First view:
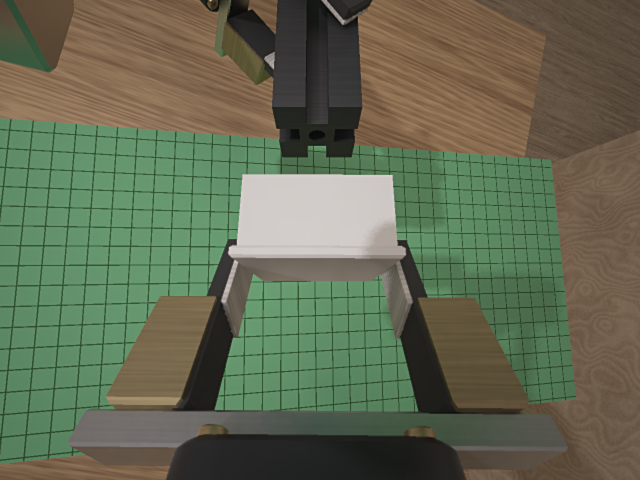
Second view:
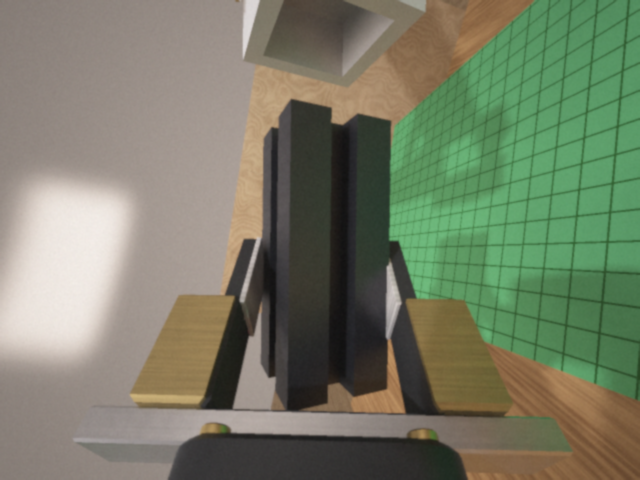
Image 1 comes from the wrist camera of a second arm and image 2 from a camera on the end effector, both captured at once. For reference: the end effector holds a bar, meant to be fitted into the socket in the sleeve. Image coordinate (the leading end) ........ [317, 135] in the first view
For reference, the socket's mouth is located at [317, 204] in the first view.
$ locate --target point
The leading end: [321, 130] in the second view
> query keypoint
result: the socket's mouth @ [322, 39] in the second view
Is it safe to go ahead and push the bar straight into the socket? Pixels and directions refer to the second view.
Yes. It's lined up and straight, so guide it straight in.
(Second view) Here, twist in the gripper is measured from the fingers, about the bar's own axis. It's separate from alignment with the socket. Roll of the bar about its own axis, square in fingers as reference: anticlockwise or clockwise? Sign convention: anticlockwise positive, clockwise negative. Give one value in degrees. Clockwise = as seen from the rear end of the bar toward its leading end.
-24
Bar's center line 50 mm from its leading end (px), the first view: [317, 35]
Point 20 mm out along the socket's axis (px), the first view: [317, 154]
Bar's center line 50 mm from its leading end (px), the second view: [319, 289]
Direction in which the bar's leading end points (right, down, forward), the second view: [0.01, -1.00, -0.01]
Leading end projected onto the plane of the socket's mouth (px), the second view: [322, 39]
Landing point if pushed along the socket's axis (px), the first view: [316, 204]
